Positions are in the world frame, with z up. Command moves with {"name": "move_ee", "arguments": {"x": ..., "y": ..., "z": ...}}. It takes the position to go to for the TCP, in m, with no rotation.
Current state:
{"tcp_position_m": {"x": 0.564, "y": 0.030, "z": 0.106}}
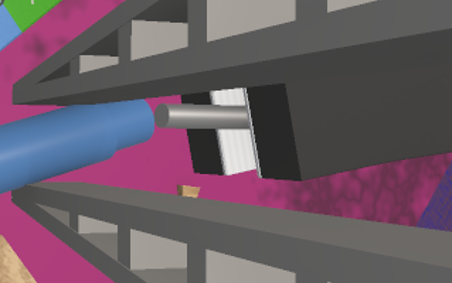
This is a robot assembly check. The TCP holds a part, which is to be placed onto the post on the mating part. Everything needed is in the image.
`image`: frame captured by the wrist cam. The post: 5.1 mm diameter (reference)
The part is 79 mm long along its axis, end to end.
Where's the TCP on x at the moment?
0.564
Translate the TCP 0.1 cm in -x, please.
{"name": "move_ee", "arguments": {"x": 0.563, "y": 0.030, "z": 0.106}}
